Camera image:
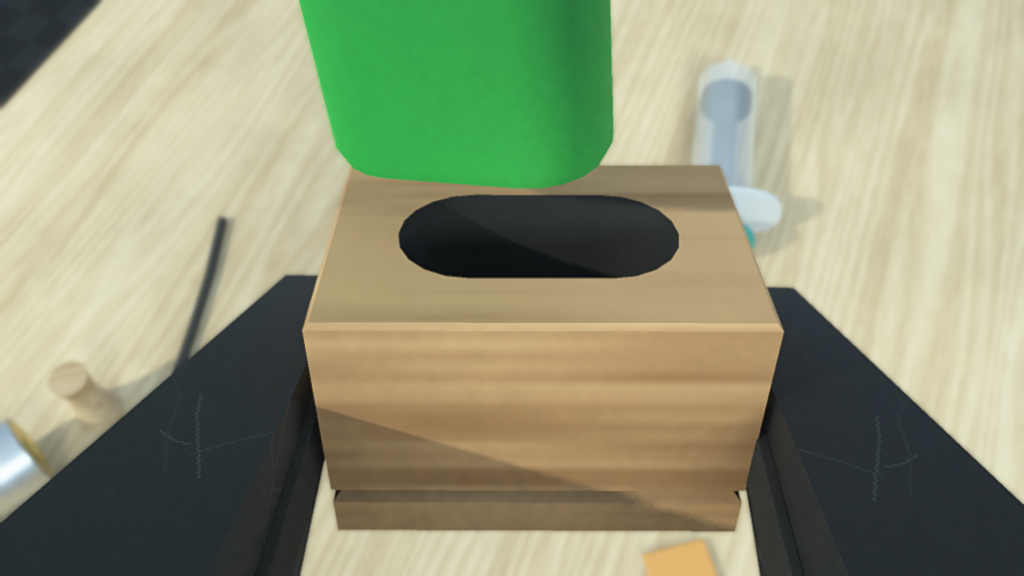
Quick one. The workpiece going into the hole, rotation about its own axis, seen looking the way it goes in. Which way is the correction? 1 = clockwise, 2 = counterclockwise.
2

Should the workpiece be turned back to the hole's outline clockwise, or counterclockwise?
counterclockwise

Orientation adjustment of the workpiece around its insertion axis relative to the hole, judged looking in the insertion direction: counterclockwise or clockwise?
counterclockwise

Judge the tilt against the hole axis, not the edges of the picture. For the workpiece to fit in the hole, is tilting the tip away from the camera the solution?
No

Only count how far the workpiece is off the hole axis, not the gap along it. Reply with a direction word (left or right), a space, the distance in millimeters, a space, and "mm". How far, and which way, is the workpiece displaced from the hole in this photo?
left 5 mm

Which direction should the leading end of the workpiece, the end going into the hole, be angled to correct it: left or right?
left

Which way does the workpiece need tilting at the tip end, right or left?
Left

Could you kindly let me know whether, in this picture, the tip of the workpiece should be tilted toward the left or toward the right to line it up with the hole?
The tip should be tilted toward the left.
